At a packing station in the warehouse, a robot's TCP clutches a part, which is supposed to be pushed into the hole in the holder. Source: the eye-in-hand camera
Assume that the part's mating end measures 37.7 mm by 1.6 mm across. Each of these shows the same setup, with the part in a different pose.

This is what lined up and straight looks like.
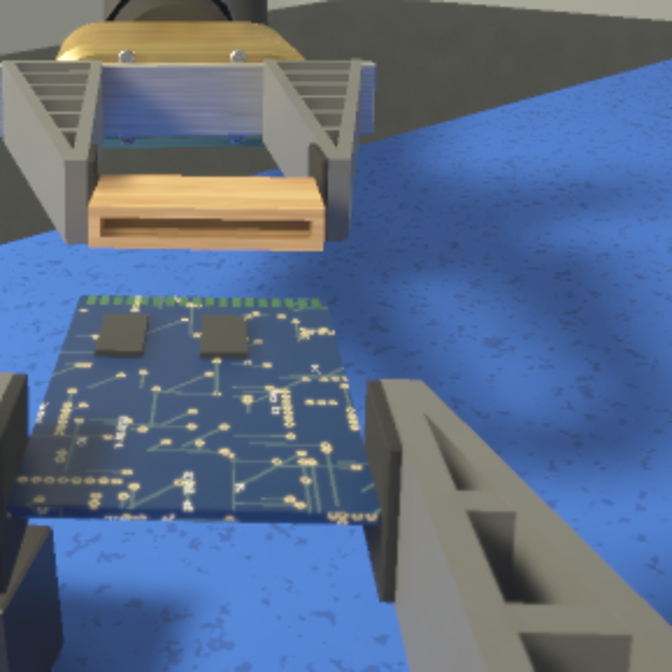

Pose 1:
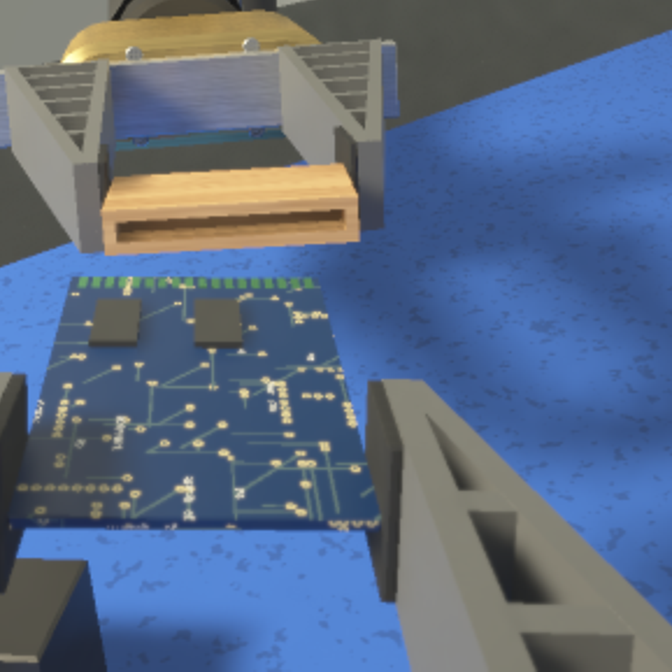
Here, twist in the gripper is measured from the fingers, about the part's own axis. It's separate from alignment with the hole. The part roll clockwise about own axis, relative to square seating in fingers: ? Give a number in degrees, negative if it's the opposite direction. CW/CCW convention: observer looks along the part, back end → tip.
0
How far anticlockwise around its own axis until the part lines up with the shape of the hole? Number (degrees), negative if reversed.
4
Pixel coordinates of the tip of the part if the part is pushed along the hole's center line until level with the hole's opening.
(197, 236)
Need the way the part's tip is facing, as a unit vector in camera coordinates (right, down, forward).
[0.00, -0.26, 0.97]
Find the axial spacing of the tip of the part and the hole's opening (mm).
22.3 mm

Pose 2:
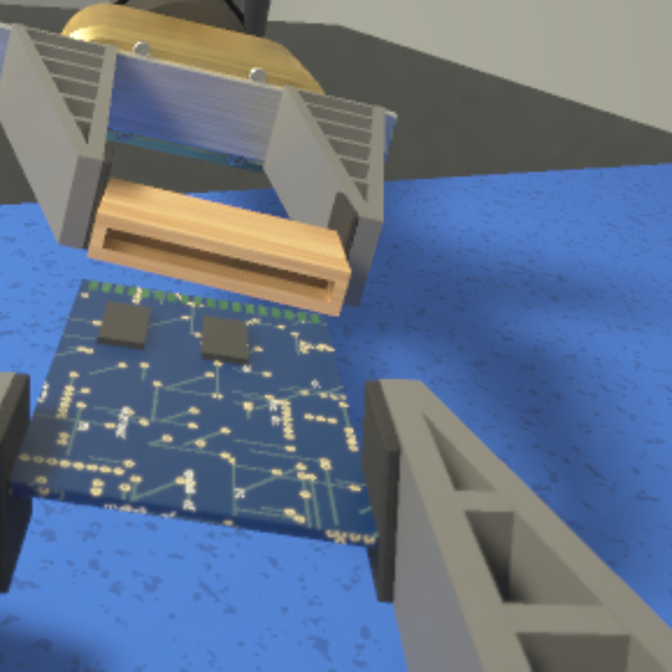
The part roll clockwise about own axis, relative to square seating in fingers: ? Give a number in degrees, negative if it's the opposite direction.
8
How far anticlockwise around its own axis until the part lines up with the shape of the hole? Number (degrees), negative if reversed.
-5
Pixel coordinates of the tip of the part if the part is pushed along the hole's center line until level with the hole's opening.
(204, 263)
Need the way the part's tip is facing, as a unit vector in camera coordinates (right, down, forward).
[0.03, -0.19, 0.98]
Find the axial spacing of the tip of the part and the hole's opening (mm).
17.8 mm

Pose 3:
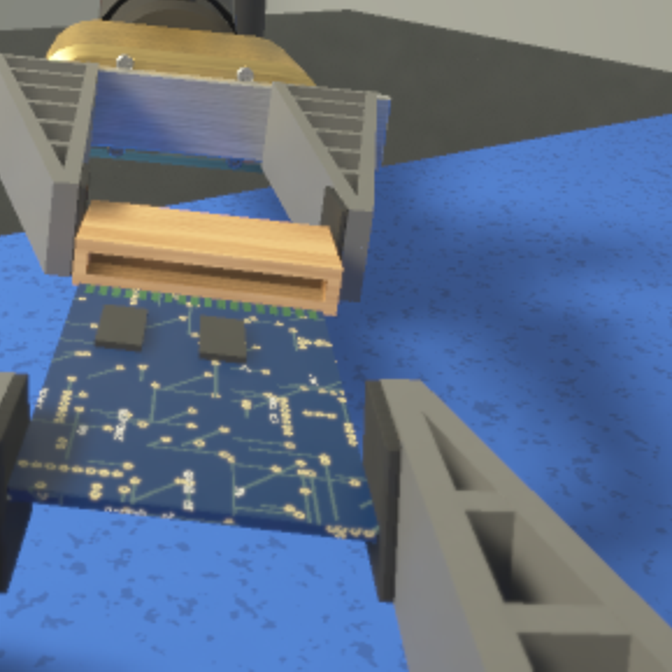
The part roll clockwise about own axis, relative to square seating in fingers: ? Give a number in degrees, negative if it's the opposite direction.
6
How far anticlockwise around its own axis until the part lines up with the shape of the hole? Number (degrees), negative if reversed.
0
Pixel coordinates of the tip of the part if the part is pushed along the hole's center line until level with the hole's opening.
(201, 273)
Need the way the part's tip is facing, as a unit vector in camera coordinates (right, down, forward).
[0.02, -0.19, 0.98]
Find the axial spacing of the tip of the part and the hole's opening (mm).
12.6 mm

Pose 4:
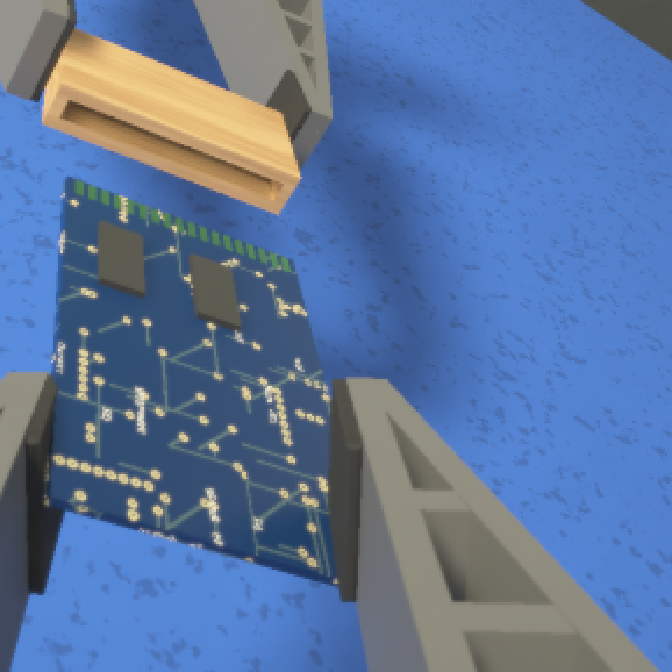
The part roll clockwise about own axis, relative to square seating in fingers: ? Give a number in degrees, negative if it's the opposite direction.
27
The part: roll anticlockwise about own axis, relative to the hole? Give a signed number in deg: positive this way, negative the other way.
0
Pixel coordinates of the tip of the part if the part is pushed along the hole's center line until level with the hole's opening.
(173, 149)
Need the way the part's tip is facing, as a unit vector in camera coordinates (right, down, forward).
[-0.07, -0.47, 0.88]
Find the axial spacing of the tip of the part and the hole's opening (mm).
21.1 mm

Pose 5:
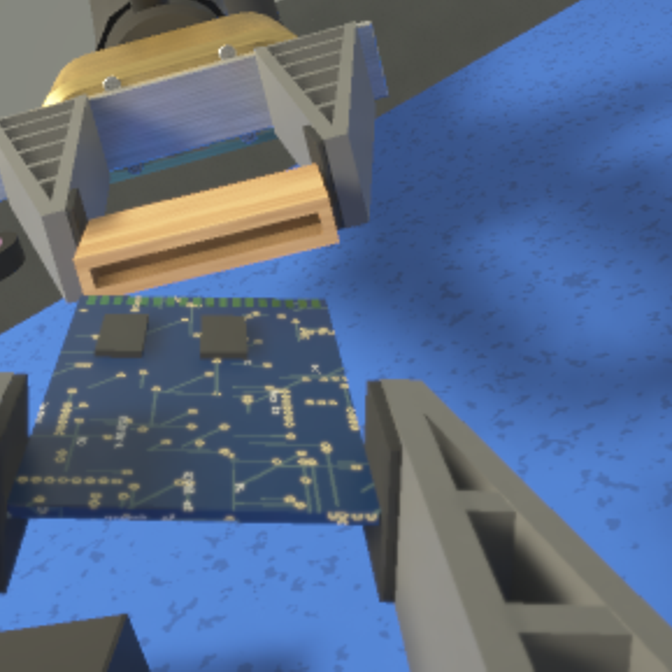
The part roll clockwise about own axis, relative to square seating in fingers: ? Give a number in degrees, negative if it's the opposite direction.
0
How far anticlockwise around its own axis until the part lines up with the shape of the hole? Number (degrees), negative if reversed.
15
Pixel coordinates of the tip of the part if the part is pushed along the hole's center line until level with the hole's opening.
(204, 265)
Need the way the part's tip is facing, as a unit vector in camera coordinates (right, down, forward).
[0.03, -0.19, 0.98]
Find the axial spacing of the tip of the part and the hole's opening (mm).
16.6 mm
